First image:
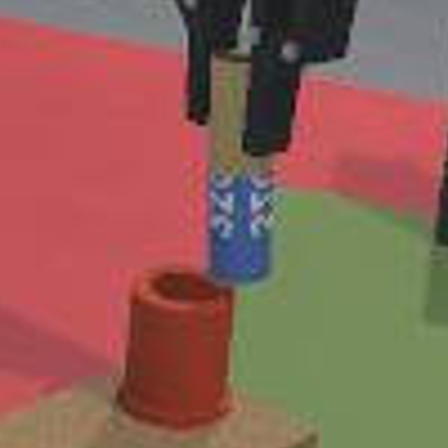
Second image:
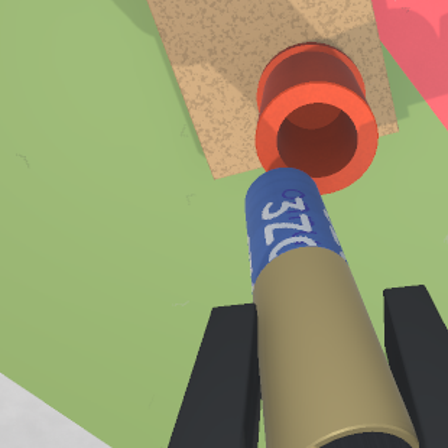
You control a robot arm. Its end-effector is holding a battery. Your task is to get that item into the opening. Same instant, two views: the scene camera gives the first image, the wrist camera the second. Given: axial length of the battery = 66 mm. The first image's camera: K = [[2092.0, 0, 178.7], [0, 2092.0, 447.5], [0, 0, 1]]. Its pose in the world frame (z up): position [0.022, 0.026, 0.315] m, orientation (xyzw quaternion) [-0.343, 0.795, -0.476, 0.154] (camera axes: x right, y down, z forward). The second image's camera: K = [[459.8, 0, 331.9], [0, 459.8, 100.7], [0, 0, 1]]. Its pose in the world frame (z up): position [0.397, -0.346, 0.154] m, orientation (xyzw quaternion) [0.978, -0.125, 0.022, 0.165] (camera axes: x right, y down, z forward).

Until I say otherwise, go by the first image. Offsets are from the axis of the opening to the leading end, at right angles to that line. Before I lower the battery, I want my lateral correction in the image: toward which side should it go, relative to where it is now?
The left.
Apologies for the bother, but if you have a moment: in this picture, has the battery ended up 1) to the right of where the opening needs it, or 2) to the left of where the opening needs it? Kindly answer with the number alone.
1
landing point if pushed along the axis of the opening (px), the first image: (237, 292)
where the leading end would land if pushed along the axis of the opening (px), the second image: (282, 188)
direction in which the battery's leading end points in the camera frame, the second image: [-0.22, -0.31, 0.93]
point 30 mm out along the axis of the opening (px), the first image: (192, 193)
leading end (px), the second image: (282, 200)
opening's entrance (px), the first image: (184, 287)
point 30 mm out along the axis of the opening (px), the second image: (326, 205)
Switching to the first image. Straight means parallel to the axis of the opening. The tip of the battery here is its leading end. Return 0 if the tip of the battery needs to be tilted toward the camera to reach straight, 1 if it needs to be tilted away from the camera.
1
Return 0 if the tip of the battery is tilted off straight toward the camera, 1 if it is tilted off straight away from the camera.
0
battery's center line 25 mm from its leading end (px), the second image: (298, 265)
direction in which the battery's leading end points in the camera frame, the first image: [0.00, 0.92, 0.40]
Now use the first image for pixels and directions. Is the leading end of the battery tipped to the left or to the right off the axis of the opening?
right
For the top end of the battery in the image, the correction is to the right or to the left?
right
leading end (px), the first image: (239, 274)
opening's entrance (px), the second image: (317, 141)
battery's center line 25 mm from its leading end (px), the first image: (240, 192)
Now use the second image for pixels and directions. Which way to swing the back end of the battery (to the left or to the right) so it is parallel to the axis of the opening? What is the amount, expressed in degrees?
8° left
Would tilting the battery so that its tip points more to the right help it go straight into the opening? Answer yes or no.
yes
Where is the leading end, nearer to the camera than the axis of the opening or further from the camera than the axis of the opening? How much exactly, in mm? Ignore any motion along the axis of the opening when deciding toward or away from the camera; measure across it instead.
13 mm further
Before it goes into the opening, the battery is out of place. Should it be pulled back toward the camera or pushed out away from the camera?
Pulled back
